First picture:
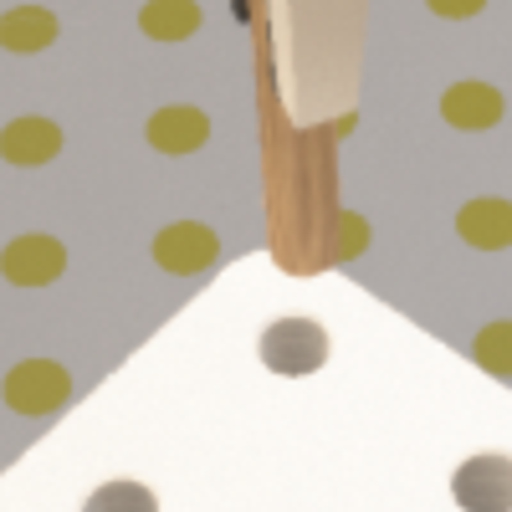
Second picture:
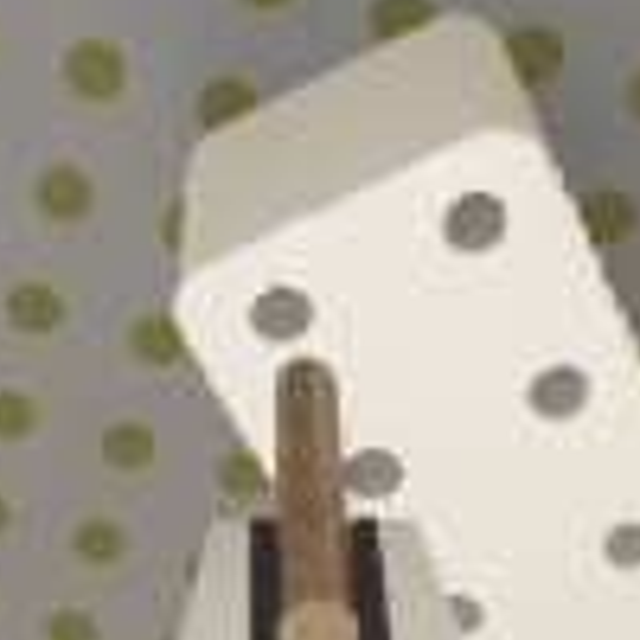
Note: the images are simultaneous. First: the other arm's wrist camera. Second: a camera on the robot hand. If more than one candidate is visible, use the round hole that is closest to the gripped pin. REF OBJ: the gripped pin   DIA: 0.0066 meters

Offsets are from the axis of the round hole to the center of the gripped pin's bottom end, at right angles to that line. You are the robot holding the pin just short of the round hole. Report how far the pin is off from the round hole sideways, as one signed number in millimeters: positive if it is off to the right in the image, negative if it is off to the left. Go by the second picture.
+2.4 mm

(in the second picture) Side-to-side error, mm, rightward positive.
2.4 mm

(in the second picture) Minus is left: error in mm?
2.4 mm
